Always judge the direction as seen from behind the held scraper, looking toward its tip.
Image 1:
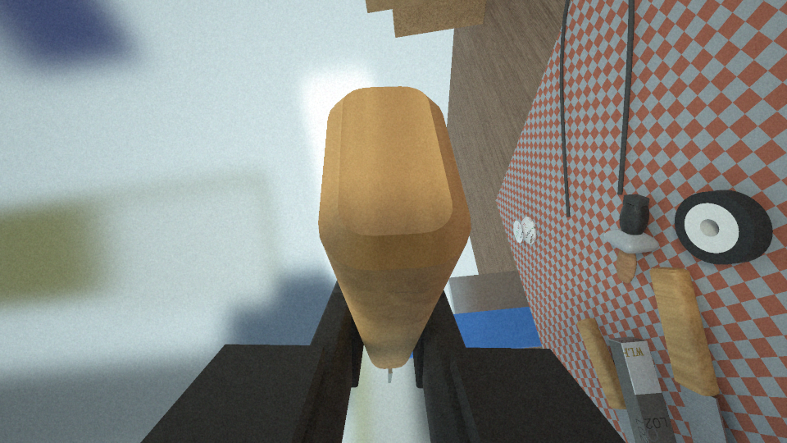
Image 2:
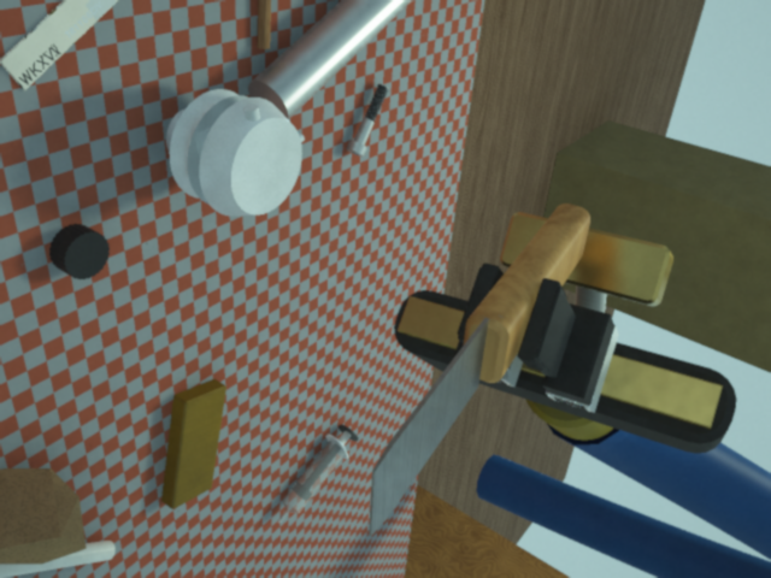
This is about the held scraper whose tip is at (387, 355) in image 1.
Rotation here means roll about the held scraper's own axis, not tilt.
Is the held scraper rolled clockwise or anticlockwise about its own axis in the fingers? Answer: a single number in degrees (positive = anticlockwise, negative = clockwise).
+4
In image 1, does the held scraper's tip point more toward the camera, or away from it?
away
